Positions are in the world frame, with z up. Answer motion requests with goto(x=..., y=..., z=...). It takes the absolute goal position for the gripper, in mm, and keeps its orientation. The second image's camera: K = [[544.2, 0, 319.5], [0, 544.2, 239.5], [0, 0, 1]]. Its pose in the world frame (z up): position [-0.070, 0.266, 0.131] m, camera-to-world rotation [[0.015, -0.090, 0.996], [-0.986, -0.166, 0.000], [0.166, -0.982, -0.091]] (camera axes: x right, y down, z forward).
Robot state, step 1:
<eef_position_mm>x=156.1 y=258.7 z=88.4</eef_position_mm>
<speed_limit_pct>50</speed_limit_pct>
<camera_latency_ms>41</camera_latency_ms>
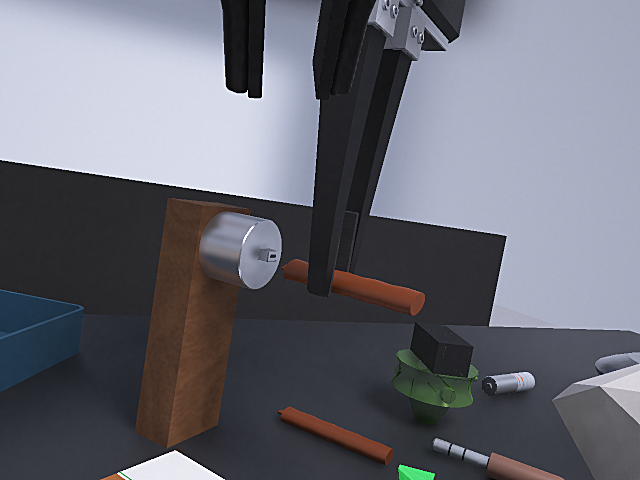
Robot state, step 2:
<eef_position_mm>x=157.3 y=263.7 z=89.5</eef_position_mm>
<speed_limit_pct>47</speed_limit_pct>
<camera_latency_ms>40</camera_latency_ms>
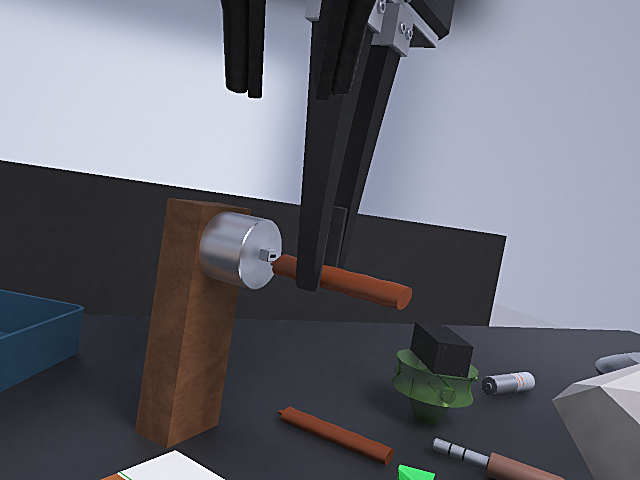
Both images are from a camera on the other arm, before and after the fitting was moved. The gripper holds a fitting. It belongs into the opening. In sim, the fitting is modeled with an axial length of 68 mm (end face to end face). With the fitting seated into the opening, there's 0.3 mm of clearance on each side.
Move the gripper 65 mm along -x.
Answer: goto(x=92.3, y=263.7, z=89.5)
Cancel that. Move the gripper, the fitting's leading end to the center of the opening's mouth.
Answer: goto(x=161.7, y=264.7, z=91.5)
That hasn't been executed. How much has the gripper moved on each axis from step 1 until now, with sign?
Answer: x=1.2 y=5.0 z=1.1
